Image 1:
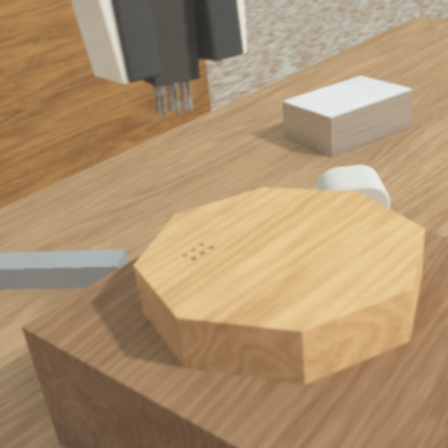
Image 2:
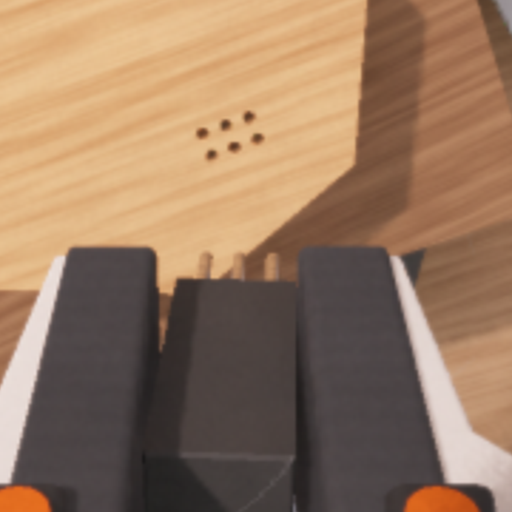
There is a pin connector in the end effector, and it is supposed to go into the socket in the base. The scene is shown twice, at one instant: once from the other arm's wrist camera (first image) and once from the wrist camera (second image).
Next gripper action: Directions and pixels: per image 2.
Tilt the pin connector's back end 3.4° right and 2.1° toward the camera, pivoting on its tip. Twist it 21.0° counterclockwise, as seen from its back end. Move the pin connector 0.9 mm left. Then slide it straight in.
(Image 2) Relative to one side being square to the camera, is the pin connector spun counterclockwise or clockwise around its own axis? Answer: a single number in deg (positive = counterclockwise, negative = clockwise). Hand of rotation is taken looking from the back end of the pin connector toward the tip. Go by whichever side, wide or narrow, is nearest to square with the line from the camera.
4.4
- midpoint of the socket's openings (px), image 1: x=196, y=251
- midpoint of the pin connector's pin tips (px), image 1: x=174, y=112
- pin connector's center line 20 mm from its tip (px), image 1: x=165, y=25
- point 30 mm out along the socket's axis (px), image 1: x=182, y=148
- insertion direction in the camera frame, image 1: [0.12, 0.83, 0.55]
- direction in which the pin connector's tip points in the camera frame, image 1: [0.08, 0.86, 0.50]
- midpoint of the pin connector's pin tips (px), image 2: x=239, y=272
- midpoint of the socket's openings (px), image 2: x=230, y=137
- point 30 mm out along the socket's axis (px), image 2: x=231, y=233
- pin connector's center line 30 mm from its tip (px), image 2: x=221, y=470
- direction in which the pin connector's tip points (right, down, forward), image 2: [0.06, -0.40, 0.91]
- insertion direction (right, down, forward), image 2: [0.00, -0.37, 0.93]
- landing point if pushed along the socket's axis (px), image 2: x=236, y=135
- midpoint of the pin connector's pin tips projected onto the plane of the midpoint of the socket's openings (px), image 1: x=194, y=252
